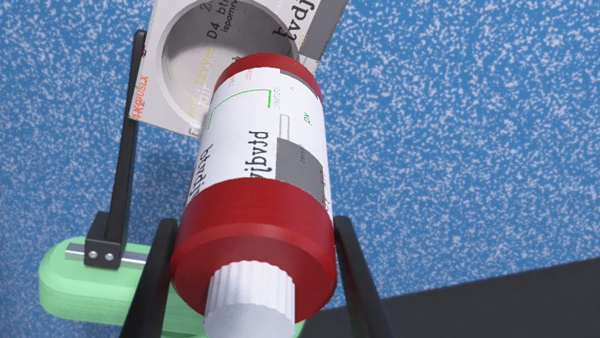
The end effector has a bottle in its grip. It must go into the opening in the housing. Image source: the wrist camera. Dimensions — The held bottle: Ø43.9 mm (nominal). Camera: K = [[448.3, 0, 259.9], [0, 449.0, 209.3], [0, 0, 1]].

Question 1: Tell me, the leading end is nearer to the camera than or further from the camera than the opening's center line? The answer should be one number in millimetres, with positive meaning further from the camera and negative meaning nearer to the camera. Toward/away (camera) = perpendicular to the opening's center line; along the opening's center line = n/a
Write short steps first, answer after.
Leading end at (267, 102), opening at (228, 72)
Gap along the axis ≈ 5.1 mm
Pushed straight in, it lands at (266, 97)
Its miss has a component of 23.9 px further from the camera
Scale that way ≈ 2.35 px/mm
Offset = 23.9 / 2.35 = 10.2 mm
Answer: 10.2
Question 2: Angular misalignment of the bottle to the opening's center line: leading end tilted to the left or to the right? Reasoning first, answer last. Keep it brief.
Leading end at (267, 102)
50 mm back along its center line: (260, 183)
If it were straight, that would be at (271, 172)
The difference has a component of 10.6 px to the left
At about 3.12 px/mm, that's 10.6 / 3.12 = 3.4 mm
Its tail end leans asin(3.4 / 50) = 4° that way, so its leading end points to the right
Answer: Right
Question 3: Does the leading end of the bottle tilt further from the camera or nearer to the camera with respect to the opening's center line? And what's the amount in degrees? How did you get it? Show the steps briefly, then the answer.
If it were straight, the bottle would be seen about 26° from end-on
It's seen about 31° from end-on
Its tail end leans 31 - 26 = 5° further from the camera, so its leading end points nearer to the camera
Answer: Nearer, 5°
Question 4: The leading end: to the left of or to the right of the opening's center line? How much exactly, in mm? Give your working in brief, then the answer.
Leading end at (267, 102), opening at (228, 72)
Gap along the axis ≈ 5.1 mm
Pushed straight in, it lands at (266, 97)
Its miss has a component of 38.7 px to the right
Scale that way ≈ 2.47 px/mm
Offset = 38.7 / 2.47 = 15.7 mm
Answer: Right, 15.7 mm
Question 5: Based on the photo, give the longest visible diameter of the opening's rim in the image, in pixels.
136 px
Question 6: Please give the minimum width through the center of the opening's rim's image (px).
129 px
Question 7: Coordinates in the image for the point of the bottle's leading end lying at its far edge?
(265, 143)
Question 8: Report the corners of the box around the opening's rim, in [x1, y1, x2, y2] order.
[161, 0, 295, 131]
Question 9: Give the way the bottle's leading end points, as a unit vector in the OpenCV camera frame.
[0.05, -0.69, 0.72]
